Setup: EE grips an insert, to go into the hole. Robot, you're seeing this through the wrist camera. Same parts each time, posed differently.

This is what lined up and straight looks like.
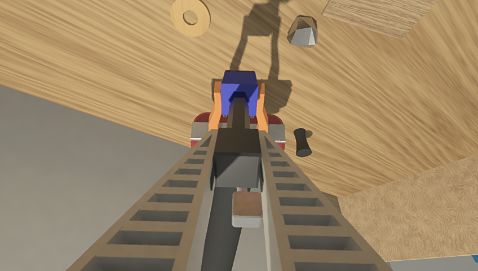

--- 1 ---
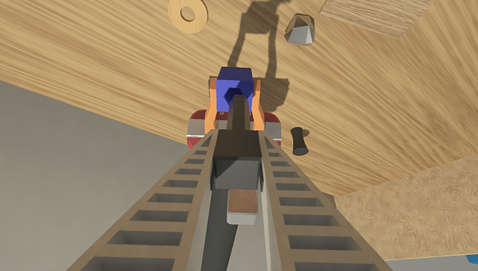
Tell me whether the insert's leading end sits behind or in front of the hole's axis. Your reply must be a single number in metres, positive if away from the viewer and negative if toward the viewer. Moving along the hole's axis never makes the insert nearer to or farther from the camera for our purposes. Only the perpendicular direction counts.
0.000

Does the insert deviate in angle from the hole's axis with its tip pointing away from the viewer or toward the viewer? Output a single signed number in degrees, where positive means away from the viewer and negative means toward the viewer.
-3

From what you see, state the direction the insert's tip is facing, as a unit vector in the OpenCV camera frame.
[0.01, -0.56, 0.83]

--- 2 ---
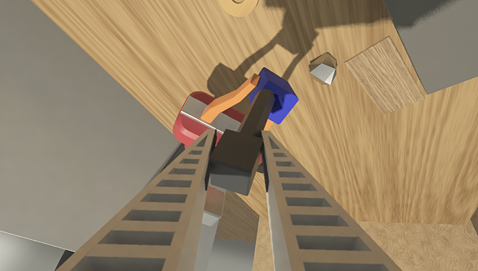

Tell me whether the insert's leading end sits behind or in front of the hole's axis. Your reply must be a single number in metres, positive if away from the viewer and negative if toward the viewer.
-0.009

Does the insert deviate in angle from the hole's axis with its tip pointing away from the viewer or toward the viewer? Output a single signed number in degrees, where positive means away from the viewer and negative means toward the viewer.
-4

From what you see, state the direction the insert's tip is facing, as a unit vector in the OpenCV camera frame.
[0.32, -0.64, 0.70]

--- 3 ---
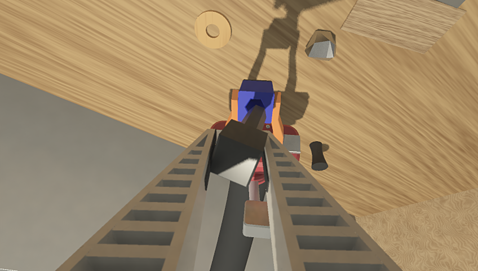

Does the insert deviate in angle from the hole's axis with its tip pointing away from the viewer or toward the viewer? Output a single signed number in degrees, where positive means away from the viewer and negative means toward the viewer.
5

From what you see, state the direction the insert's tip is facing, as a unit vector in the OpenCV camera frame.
[0.22, -0.38, 0.90]

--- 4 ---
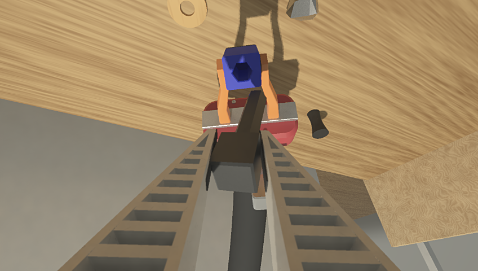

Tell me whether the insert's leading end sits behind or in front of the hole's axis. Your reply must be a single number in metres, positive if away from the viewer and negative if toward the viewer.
0.013

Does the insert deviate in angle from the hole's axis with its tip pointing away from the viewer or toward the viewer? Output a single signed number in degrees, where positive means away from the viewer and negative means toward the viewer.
-7

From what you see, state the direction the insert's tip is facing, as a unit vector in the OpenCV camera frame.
[0.21, -0.63, 0.75]

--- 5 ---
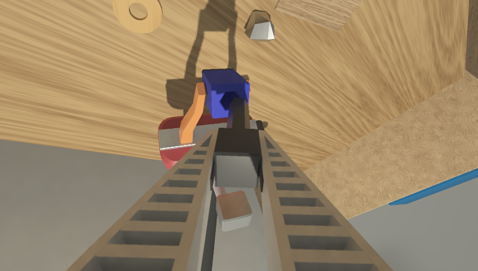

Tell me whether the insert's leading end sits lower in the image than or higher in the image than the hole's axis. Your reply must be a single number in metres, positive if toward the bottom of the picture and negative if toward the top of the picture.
0.003

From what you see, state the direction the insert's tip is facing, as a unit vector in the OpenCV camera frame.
[0.01, -0.52, 0.86]

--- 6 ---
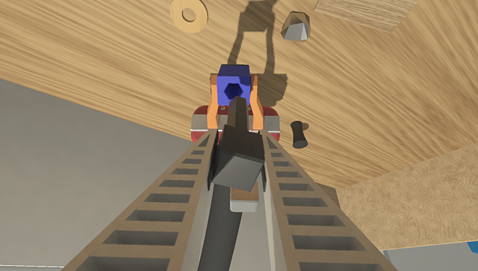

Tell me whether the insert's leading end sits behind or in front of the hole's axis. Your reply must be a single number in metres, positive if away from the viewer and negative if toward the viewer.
-0.001

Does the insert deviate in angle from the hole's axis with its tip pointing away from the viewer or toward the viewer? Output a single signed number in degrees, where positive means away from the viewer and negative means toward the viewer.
0

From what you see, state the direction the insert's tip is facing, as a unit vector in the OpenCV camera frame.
[0.01, -0.53, 0.85]

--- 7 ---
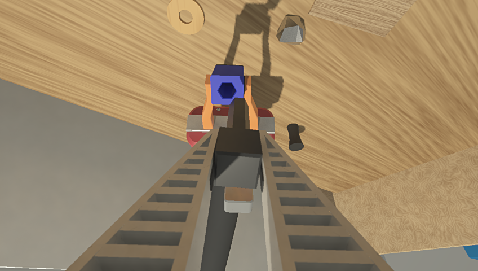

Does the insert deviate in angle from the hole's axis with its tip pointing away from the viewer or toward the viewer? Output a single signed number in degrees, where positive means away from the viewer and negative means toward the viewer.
0

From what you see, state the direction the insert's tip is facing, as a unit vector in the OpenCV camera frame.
[0.01, -0.52, 0.86]
